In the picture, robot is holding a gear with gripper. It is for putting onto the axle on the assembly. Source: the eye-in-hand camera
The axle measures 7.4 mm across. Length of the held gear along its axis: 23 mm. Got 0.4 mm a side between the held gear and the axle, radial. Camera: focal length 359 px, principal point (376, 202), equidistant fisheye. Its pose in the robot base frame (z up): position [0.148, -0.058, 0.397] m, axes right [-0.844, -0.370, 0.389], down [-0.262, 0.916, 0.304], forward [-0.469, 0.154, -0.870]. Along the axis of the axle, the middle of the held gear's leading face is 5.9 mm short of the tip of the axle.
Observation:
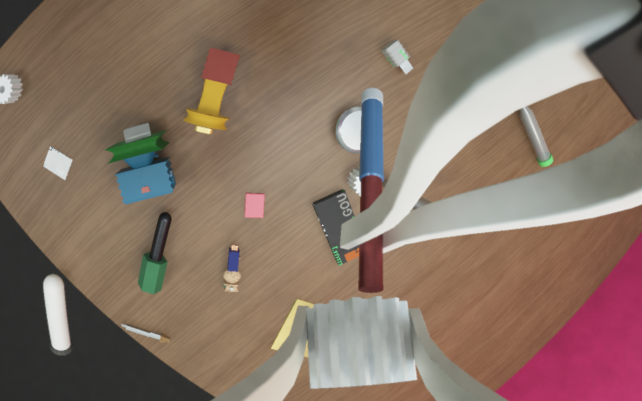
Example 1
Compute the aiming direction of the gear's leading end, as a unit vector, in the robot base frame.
[0.08, -0.69, -0.72]
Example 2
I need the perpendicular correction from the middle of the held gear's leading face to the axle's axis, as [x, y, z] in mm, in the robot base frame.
[-3.3, -1.6, 1.7]
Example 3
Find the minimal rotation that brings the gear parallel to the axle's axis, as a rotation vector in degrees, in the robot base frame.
[-3, 3, -3]
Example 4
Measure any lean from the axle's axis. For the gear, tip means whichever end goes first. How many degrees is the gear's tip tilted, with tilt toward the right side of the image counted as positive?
-5.5°
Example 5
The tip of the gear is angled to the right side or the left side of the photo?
It is angled to the left side.
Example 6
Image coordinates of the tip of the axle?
(370, 289)
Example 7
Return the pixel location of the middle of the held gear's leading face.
(356, 309)
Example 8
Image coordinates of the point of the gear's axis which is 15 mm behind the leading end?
(361, 359)
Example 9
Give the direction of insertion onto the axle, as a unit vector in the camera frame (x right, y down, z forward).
[0.00, -0.87, 0.49]
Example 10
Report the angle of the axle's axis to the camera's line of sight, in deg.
74.7
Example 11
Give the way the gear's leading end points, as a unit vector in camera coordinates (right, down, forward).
[-0.10, -0.87, 0.48]
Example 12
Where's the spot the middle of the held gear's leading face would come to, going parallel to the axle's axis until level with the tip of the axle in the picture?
(357, 289)
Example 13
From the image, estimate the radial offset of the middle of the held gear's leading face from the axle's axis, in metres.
0.0041
